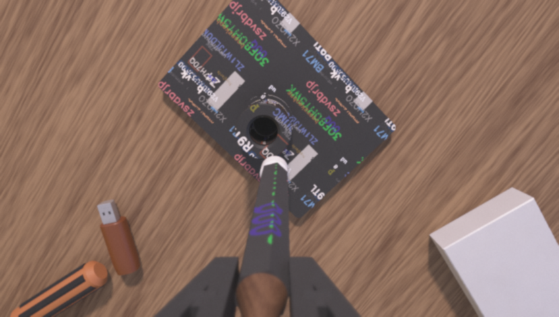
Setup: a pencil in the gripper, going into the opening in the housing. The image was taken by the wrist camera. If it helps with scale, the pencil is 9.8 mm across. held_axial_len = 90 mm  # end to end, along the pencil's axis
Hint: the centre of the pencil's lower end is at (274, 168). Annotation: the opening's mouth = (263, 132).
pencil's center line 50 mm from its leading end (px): (268, 224)
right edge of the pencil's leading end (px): (285, 168)
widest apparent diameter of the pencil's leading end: 21 px
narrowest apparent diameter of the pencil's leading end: 20 px
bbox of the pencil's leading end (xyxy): [264, 158, 285, 178]
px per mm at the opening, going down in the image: 2.3
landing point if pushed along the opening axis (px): (275, 154)
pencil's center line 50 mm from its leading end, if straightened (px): (271, 220)
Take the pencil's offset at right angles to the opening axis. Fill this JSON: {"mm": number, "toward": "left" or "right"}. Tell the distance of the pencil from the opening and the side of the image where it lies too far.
{"mm": 5, "toward": "right"}
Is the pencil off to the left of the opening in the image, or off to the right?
It's off to the right.
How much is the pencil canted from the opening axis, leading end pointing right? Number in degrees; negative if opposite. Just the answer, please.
1
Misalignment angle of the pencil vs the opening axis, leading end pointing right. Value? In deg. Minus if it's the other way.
1
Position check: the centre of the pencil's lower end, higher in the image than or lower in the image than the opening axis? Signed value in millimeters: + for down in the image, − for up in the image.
10
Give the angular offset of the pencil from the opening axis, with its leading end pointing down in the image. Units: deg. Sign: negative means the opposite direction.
-1
